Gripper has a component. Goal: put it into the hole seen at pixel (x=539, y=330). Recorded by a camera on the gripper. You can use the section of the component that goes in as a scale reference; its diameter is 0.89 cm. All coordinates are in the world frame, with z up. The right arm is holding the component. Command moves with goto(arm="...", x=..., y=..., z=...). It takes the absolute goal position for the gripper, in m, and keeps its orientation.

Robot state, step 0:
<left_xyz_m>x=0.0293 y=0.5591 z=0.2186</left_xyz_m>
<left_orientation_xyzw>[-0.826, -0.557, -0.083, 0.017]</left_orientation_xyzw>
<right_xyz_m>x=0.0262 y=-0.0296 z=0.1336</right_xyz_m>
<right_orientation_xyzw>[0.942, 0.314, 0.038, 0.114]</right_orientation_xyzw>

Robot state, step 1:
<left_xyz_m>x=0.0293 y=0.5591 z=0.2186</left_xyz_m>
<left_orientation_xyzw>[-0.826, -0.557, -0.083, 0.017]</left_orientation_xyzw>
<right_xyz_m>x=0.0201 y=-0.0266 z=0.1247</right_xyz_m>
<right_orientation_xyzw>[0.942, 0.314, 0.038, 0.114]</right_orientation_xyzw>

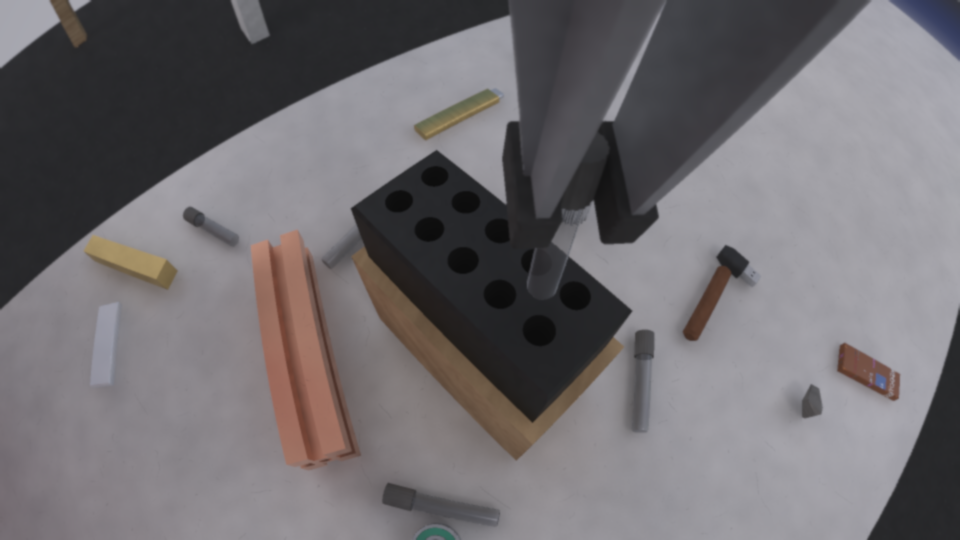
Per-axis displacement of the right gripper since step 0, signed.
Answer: x=-0.0061 y=0.0030 z=-0.0089
